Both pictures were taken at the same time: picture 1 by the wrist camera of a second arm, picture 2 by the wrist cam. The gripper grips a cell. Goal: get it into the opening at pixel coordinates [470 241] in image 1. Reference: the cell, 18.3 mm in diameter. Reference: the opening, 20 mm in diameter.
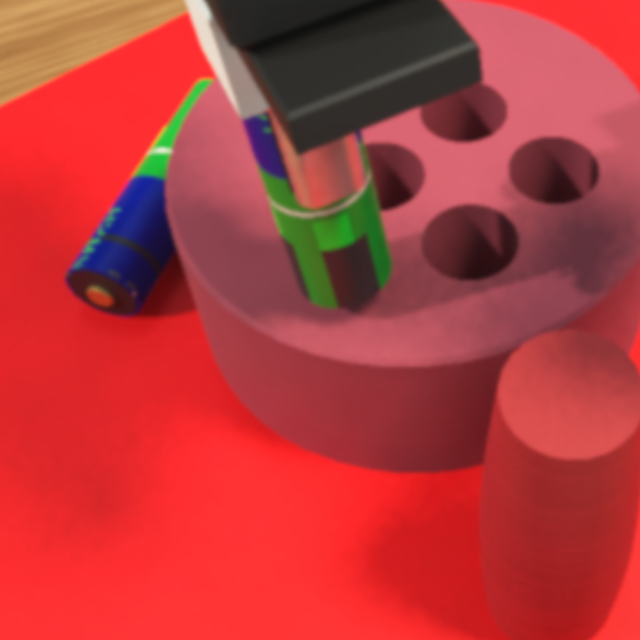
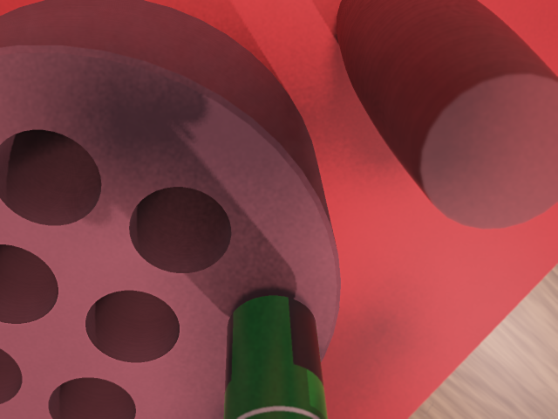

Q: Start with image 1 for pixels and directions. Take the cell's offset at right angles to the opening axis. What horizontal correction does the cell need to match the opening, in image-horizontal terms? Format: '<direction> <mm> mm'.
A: right 25.0 mm
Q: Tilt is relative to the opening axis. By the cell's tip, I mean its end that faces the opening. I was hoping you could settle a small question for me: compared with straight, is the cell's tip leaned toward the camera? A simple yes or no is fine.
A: Yes
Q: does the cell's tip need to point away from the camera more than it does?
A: yes
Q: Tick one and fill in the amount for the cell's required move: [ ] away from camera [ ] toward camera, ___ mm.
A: Away from camera, 9.0 mm
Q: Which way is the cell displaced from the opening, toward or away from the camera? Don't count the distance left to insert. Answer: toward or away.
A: toward
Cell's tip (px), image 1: [345, 271]
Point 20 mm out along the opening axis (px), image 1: [469, 177]
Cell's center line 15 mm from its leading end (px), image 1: [330, 220]
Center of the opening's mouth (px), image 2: [180, 231]
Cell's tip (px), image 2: [271, 327]
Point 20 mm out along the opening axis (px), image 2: [169, 293]
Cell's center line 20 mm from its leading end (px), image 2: [275, 407]
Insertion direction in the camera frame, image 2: [-0.05, -0.49, 0.87]
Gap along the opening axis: 6.0 mm
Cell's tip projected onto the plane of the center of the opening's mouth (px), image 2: [270, 308]
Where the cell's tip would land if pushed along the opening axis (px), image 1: [347, 289]
